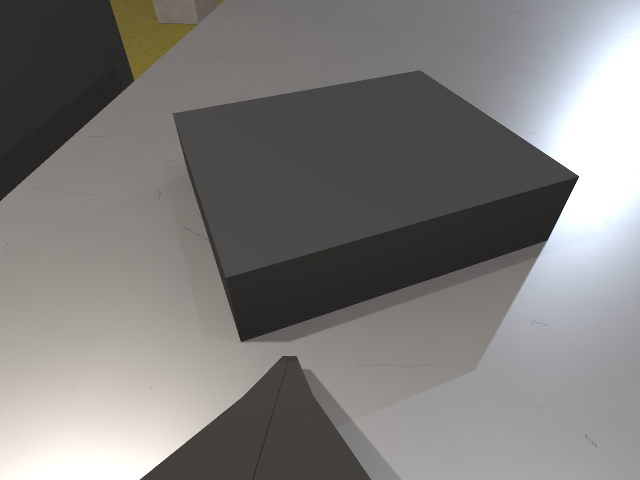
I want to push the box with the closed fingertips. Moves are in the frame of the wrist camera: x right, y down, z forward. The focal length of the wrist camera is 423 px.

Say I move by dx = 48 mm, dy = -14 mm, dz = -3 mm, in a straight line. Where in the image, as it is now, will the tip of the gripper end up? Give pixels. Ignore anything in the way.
[420, 334]

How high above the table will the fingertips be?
16 mm

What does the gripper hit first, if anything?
Nothing
